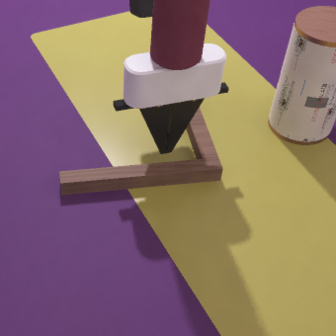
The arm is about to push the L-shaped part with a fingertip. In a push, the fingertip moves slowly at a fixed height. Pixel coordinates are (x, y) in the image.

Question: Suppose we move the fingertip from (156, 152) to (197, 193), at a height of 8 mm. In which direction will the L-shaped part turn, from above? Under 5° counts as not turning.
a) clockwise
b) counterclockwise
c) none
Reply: b
